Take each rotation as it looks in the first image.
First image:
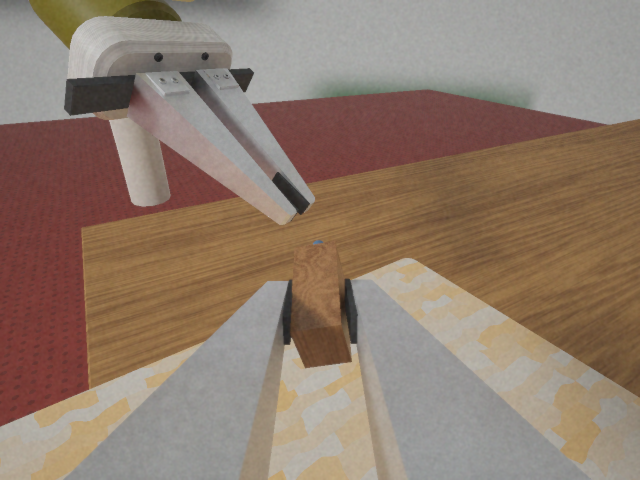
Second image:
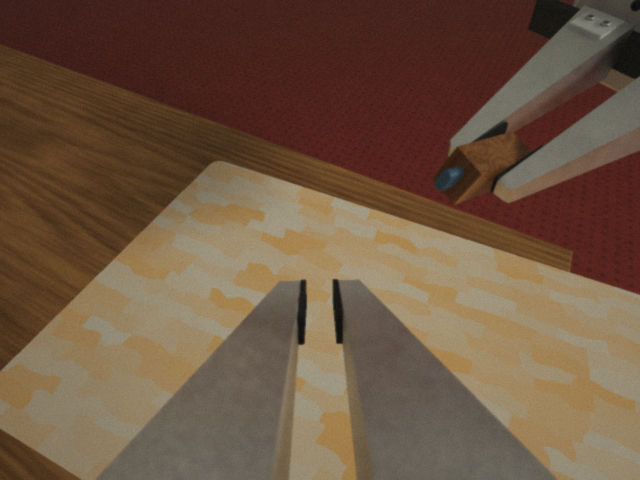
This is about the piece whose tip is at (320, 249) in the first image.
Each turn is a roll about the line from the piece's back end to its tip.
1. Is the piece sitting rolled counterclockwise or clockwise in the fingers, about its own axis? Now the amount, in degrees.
12 deg counterclockwise

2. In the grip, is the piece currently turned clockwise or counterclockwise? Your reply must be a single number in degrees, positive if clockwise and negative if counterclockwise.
-12
